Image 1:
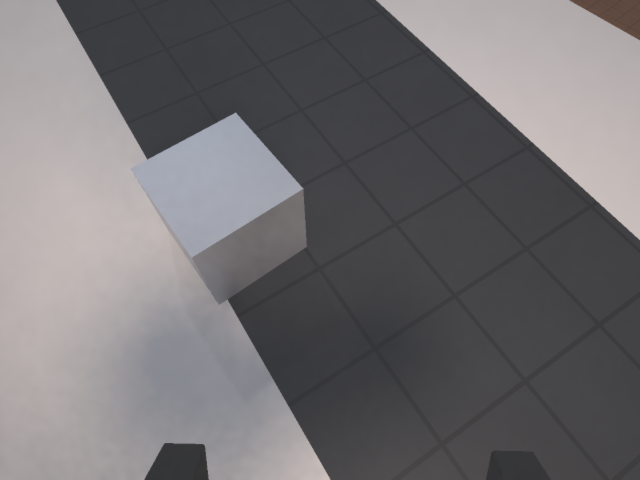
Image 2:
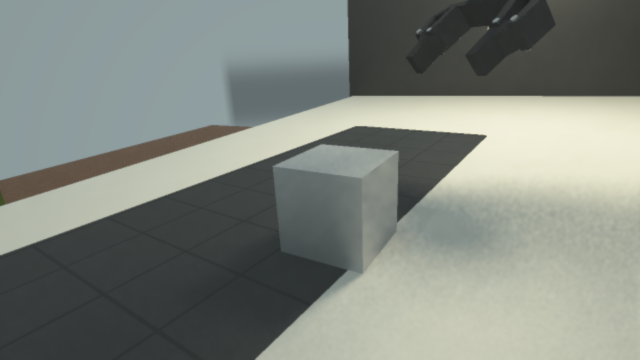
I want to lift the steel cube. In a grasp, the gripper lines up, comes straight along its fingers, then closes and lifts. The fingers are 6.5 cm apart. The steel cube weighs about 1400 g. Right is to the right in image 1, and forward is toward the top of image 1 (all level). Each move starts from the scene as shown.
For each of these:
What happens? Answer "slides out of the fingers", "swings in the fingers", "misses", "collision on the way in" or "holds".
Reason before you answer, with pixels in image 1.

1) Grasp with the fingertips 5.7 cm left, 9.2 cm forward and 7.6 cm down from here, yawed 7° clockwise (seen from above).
Open fingertips: (149, 253) and (281, 272)
Their height above the table: 2.8 cm
Way in: clear.
The fingers overlap it by 2.2 cm from their tips.
They meet a corner or a slope.
That's too steep for friction to hold.
Answer: slides out of the fingers

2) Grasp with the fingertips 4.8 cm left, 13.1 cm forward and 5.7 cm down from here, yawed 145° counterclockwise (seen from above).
Open fingertips: (184, 141) and (286, 205)
Their height above the table: 4.7 cm
Way in: a finger hits the steel cube at (296, 181).
Answer: collision on the way in
